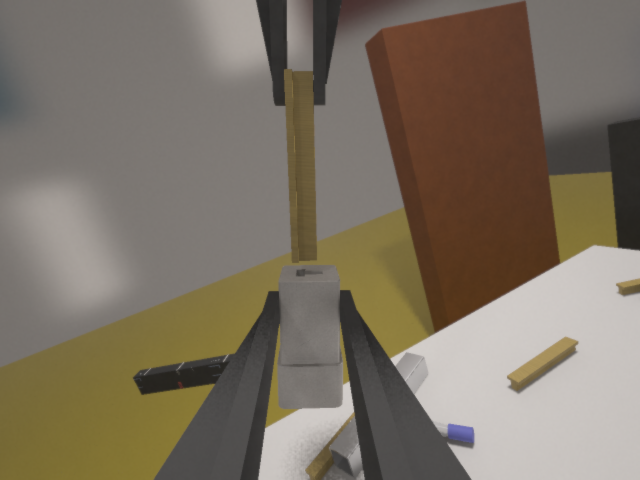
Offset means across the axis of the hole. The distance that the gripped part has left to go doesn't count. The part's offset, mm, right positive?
-2 mm
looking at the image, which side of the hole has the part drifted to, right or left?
left
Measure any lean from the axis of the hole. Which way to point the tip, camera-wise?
Toward the camera.
